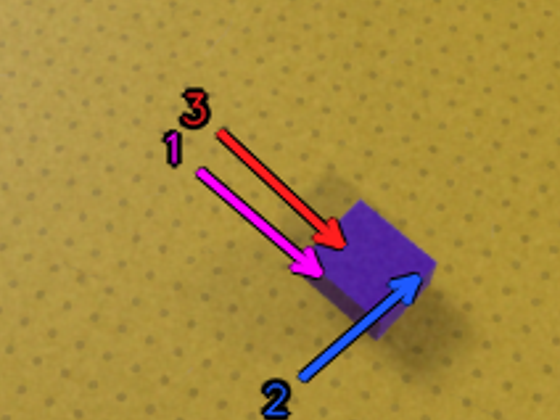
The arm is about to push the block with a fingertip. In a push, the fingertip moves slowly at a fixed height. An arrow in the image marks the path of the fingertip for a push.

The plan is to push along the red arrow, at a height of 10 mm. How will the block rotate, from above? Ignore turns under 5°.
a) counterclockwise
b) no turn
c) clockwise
b
